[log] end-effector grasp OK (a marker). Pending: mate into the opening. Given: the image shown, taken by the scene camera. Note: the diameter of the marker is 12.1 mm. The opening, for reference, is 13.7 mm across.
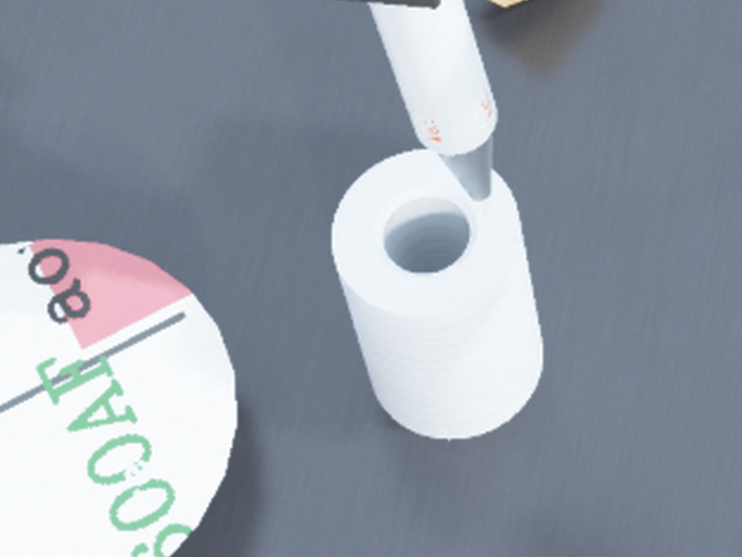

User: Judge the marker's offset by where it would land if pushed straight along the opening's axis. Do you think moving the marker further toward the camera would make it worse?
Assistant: Yes
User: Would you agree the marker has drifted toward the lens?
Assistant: Yes
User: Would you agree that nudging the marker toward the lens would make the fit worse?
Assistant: Yes
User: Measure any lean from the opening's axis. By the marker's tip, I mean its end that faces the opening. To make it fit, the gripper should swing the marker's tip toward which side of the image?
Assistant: Left
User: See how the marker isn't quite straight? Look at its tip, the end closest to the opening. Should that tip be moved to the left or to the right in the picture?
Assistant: Left
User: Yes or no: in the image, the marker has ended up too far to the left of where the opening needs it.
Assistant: No
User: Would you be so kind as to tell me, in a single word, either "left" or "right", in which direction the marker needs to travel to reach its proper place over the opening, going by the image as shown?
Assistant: left
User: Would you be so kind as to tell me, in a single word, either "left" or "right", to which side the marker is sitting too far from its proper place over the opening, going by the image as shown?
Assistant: right
